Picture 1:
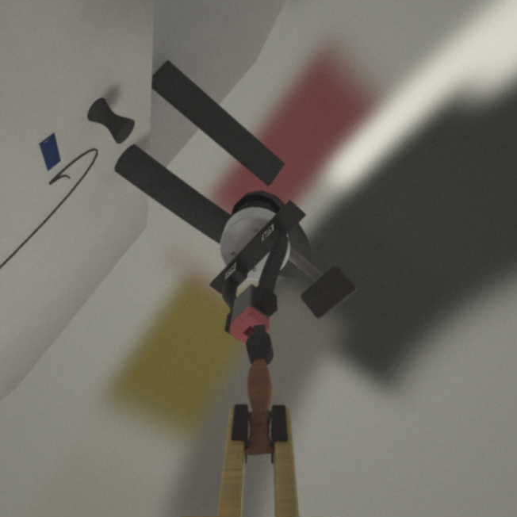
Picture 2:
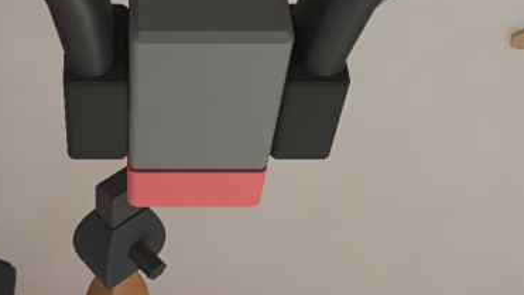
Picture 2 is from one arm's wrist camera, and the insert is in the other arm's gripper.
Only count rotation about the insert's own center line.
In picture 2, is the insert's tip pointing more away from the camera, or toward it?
Toward
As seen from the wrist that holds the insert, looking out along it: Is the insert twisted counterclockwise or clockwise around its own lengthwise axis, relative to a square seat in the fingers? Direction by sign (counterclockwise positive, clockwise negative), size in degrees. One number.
11
